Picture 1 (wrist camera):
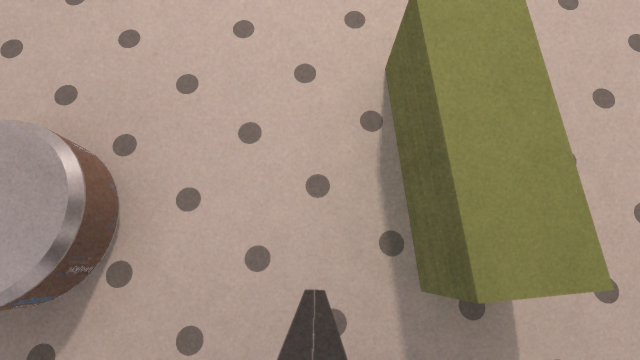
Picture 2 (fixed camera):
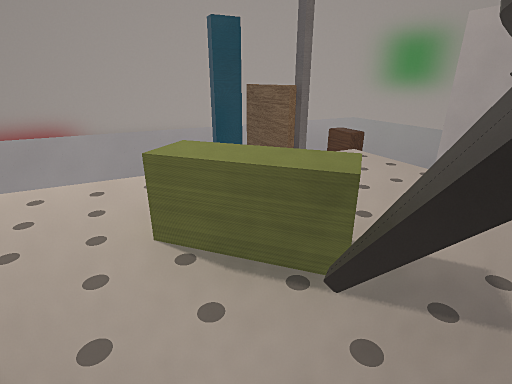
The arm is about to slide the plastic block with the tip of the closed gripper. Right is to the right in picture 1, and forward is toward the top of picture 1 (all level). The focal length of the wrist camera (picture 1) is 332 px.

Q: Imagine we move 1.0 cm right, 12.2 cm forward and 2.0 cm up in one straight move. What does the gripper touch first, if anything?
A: Nothing

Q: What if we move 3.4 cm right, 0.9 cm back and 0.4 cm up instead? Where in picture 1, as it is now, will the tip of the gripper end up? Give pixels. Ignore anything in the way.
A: [404, 319]

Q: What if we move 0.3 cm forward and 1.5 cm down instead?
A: [314, 285]

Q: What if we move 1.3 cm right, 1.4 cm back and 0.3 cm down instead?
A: [346, 330]

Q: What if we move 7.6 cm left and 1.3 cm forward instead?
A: [125, 261]

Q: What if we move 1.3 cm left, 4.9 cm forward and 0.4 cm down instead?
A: [286, 177]
